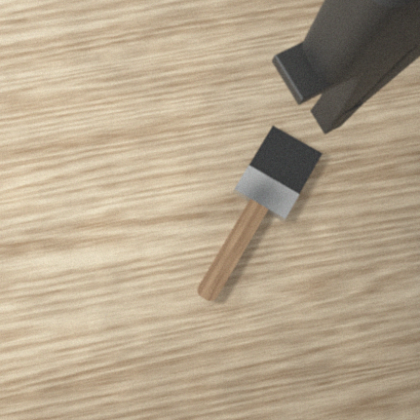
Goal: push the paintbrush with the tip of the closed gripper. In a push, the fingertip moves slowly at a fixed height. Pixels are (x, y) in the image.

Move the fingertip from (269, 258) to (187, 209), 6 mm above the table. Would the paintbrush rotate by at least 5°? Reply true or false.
true
